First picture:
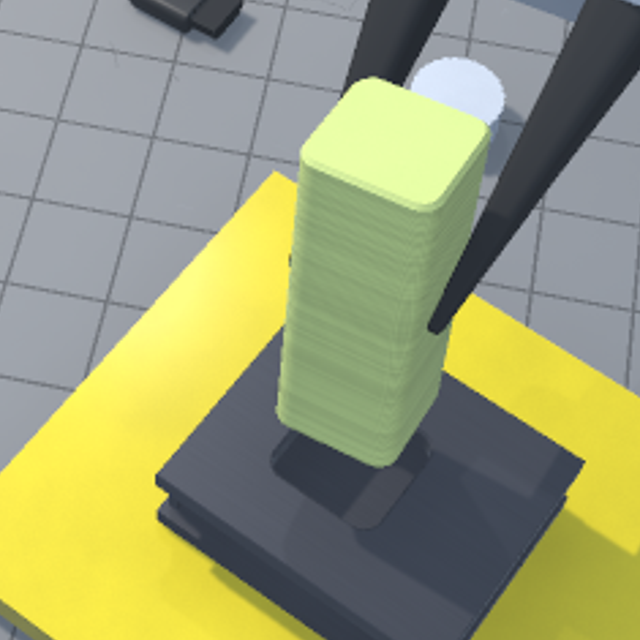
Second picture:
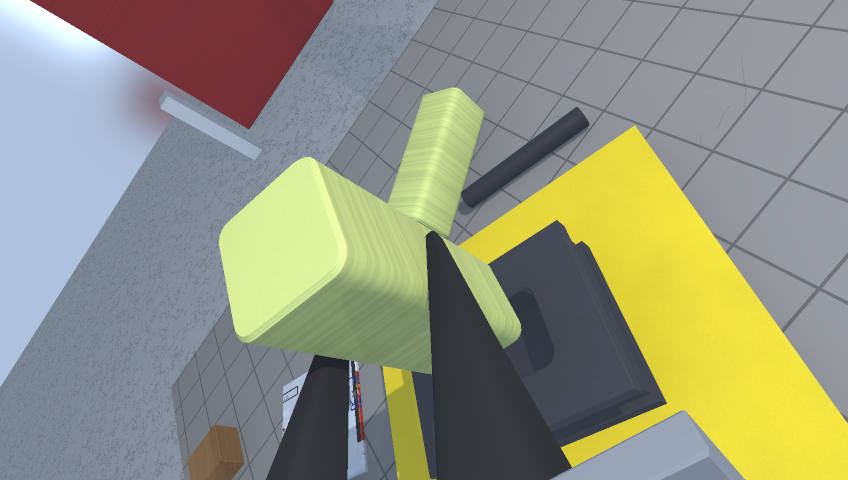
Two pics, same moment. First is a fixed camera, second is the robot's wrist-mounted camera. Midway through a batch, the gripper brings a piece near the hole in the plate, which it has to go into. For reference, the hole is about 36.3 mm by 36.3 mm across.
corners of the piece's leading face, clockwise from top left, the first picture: (332, 339), (438, 388), (384, 471), (274, 419)
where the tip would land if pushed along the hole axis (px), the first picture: (348, 450)
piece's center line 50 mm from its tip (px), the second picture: (393, 290)
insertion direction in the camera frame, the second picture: [0.65, 0.38, 0.66]
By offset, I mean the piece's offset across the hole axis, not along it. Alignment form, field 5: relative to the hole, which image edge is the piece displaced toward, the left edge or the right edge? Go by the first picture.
Left edge
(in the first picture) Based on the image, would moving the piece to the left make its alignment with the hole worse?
Yes
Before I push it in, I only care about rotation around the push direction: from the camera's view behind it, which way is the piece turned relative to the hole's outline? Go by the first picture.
Counterclockwise
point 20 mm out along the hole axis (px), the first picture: (359, 423)
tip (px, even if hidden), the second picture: (468, 318)
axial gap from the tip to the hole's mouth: 30.0 mm
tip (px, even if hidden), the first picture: (357, 403)
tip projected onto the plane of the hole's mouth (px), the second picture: (510, 337)
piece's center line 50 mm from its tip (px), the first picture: (376, 280)
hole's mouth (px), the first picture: (352, 454)
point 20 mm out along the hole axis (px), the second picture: (479, 327)
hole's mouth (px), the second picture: (506, 339)
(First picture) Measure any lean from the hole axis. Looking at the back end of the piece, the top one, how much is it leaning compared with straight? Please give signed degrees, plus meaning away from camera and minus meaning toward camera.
+11.1°
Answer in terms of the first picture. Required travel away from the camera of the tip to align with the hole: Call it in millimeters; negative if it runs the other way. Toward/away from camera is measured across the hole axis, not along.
-0.8
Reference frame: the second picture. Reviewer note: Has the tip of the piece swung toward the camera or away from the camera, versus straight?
The tip has swung 11.1° away from the camera.
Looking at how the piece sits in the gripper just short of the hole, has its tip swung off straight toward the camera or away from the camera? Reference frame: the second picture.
Its tip has swung 11.1° away from the camera.
